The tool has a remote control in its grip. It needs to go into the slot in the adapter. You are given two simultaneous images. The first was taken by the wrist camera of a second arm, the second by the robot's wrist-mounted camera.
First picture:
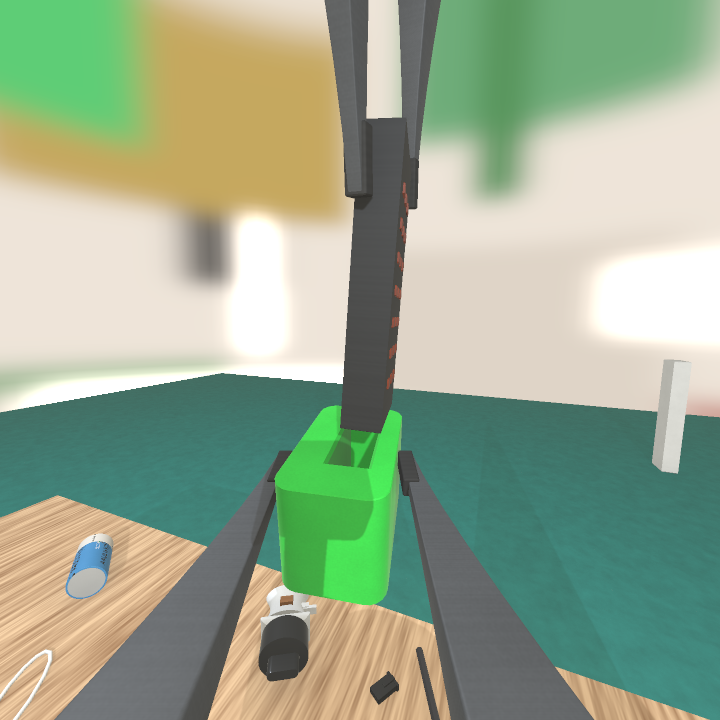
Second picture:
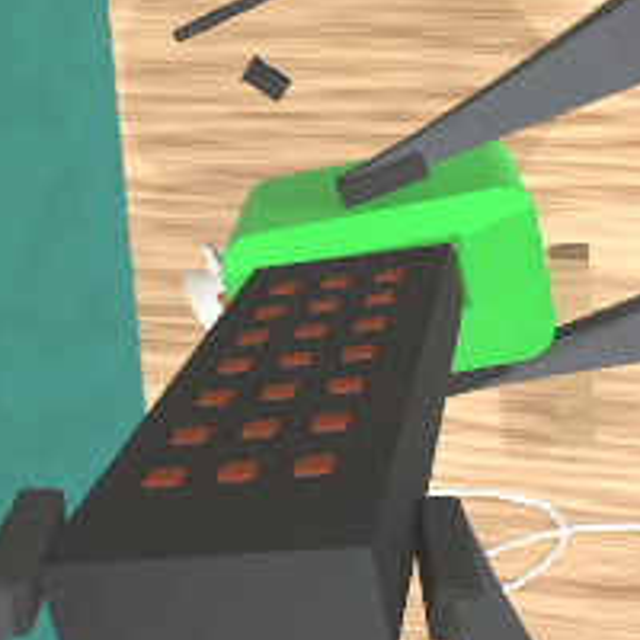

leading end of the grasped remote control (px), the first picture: (369, 414)
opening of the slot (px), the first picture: (358, 436)
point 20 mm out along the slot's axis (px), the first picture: (358, 394)
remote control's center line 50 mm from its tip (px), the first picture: (378, 299)
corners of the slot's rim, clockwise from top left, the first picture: (350, 414), (382, 416), (368, 466), (327, 462)
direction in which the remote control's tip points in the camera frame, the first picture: [-0.07, 0.99, 0.14]
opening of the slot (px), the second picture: (365, 289)
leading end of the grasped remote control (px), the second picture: (357, 288)
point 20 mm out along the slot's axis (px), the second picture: (364, 325)
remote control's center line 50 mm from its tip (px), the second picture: (309, 394)
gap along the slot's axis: 10.9 mm
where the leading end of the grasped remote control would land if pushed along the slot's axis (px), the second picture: (358, 270)
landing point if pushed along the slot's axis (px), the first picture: (369, 436)
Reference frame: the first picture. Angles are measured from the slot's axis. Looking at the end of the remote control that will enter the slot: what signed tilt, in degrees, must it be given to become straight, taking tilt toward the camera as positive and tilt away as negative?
-8°
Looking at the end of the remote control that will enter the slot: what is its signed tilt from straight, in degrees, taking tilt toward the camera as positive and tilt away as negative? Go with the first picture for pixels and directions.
8°
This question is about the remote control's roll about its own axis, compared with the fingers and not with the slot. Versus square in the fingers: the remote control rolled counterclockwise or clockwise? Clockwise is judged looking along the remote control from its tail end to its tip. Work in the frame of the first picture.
counterclockwise
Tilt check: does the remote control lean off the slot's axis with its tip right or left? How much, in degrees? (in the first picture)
left, 4 degrees
